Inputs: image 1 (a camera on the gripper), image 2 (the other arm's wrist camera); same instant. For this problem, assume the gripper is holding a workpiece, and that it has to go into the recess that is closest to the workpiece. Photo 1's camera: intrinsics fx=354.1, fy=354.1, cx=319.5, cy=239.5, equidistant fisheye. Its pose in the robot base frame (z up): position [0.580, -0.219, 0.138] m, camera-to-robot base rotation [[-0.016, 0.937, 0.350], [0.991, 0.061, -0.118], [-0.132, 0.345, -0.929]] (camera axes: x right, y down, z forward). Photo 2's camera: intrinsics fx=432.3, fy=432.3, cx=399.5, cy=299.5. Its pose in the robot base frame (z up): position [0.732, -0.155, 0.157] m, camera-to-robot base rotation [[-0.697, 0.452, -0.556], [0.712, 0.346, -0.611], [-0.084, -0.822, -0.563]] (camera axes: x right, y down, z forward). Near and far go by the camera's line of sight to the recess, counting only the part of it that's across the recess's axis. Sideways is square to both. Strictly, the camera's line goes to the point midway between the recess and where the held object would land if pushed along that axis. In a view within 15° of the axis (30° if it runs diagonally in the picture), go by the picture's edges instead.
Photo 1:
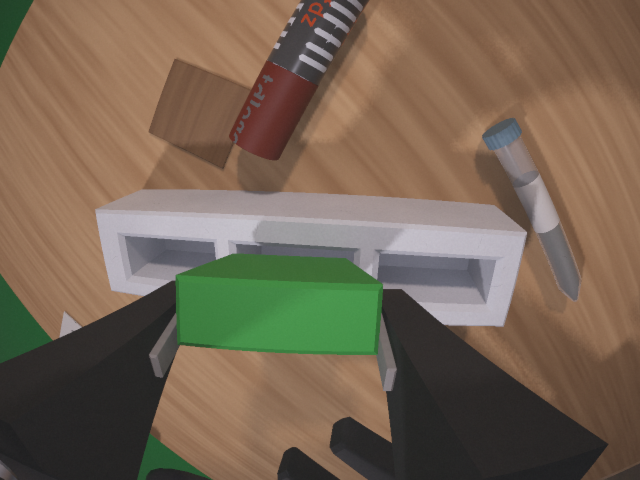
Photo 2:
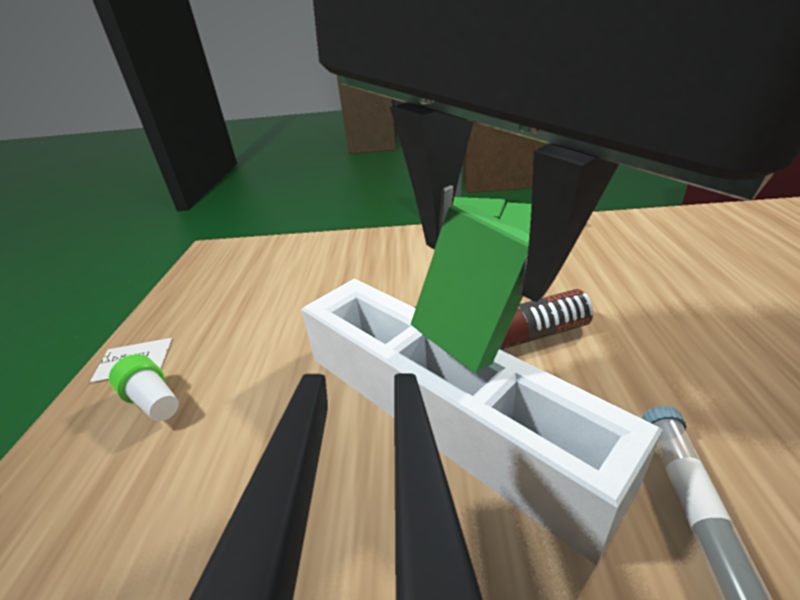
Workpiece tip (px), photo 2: (449, 345)
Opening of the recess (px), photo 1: (292, 273)
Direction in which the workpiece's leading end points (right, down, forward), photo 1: [-0.05, -0.03, 1.00]
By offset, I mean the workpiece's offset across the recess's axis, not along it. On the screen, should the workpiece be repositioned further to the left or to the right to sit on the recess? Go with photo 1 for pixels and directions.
It should be repositioned further to the right.
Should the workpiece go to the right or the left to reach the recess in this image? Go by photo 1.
The right
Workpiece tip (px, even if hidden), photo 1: (288, 275)
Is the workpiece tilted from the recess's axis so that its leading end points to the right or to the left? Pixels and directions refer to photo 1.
Left
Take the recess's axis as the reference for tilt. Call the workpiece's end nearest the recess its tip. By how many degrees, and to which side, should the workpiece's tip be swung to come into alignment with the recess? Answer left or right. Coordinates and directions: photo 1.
2 degrees, right
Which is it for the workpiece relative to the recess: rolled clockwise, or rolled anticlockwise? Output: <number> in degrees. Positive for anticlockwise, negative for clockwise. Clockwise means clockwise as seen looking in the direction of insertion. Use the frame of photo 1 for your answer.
-1
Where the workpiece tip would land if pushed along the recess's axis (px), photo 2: (449, 355)
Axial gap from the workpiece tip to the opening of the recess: 5 mm
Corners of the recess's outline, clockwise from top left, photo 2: (397, 348), (424, 329), (498, 368), (473, 392)
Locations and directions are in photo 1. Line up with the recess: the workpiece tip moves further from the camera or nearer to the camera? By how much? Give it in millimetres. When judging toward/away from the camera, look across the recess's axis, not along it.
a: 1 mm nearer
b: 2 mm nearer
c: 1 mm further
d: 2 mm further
d
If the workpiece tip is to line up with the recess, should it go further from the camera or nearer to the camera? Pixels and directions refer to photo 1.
Further
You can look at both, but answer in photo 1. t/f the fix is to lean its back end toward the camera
false
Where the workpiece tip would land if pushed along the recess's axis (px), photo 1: (292, 268)
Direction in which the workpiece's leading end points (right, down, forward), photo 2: [-0.26, 0.85, 0.45]
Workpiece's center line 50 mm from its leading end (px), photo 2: (493, 232)
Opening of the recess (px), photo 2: (446, 358)
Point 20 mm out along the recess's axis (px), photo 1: (277, 304)
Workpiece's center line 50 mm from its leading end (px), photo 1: (277, 314)
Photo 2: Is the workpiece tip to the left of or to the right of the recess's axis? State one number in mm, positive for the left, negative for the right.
-1
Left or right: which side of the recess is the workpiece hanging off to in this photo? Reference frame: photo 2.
right
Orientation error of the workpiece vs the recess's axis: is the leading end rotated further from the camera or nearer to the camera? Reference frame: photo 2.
Nearer
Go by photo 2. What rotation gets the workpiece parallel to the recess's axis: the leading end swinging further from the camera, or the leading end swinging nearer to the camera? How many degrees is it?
Further, 8°
